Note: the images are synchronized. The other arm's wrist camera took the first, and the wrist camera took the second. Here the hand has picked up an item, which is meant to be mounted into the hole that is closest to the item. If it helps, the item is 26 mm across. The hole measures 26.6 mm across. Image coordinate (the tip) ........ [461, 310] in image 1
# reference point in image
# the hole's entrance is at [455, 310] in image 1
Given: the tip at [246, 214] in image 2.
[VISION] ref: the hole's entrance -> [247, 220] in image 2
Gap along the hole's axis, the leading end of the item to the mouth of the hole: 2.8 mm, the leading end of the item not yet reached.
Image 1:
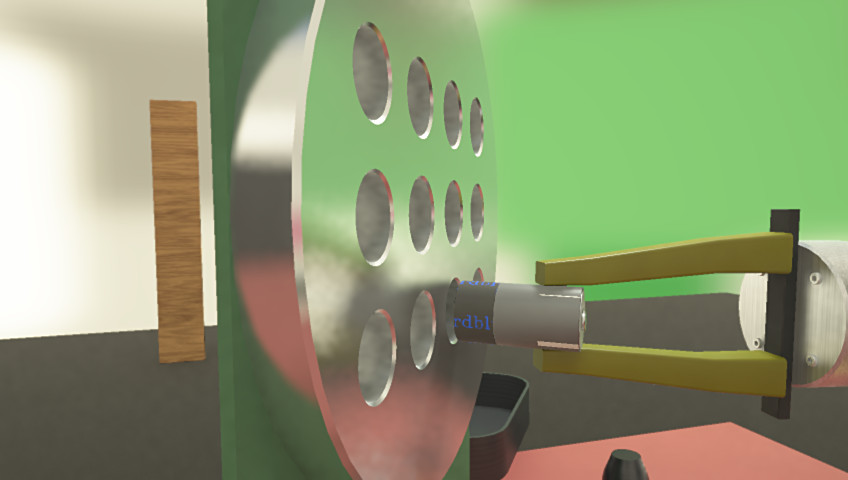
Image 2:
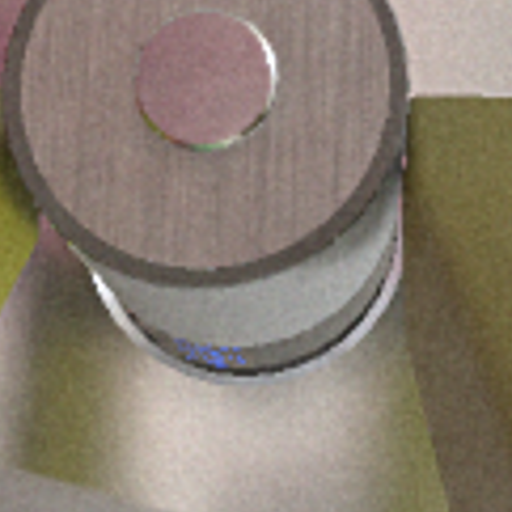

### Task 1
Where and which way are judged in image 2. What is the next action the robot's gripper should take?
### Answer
It's lined up and straight, so guide it straight in.
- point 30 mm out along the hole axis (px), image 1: [525, 313]
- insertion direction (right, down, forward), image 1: [-0.94, -0.01, 0.34]
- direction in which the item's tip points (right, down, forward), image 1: [-0.94, -0.03, 0.34]
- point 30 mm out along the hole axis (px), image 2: [236, 156]
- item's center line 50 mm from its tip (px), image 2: [205, 81]
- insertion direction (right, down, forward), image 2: [-0.02, 0.33, 0.94]
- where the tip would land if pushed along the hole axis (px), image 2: [247, 219]
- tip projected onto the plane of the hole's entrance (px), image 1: [455, 310]
